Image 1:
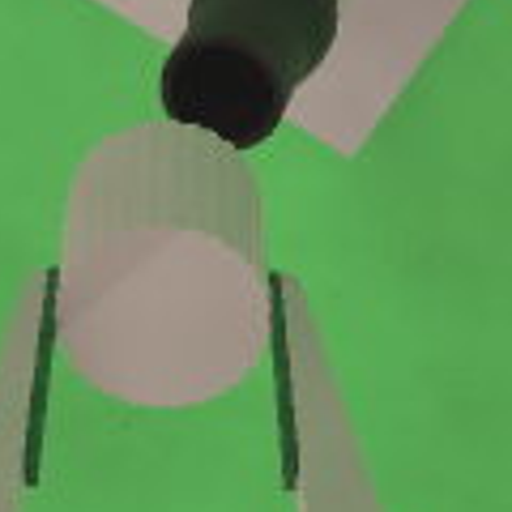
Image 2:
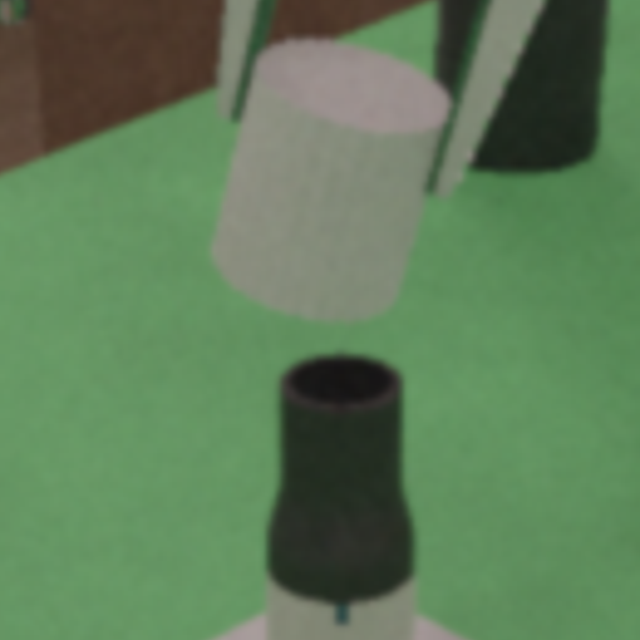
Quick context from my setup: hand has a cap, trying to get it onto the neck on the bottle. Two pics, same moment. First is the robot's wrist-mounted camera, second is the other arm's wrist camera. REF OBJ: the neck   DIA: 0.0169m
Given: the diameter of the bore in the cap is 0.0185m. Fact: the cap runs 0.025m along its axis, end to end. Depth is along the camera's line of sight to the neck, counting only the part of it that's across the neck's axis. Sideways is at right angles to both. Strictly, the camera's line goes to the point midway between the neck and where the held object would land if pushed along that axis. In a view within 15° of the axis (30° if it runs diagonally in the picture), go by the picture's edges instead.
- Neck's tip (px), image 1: (221, 94)
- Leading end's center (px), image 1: (164, 207)
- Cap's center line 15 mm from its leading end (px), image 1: (163, 270)
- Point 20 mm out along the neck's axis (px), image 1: (183, 164)
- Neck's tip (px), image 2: (341, 380)
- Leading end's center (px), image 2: (304, 270)
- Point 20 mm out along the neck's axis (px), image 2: (341, 240)
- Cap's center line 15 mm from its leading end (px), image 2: (333, 164)
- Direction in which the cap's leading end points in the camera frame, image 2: [-0.22, 0.77, 0.59]
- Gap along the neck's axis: 18.6 mm
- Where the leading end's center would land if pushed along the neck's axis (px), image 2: (305, 401)
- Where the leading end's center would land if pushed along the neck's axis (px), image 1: (200, 140)
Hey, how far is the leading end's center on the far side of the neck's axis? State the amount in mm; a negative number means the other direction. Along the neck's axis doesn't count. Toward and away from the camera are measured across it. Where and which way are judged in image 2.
-6.0
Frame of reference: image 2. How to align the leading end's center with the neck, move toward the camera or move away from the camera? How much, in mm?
6.0 mm away
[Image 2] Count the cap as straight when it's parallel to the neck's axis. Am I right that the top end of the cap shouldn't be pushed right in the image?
Yes
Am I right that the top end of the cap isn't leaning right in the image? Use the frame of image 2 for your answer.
No
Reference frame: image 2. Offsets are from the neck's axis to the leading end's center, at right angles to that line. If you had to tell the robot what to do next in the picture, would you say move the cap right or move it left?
I'd say move it right.
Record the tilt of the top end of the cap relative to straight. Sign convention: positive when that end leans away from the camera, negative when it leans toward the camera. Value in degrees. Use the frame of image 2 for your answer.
-4.1°
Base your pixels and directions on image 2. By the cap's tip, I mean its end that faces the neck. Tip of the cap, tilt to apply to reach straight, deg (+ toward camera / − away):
4.1°
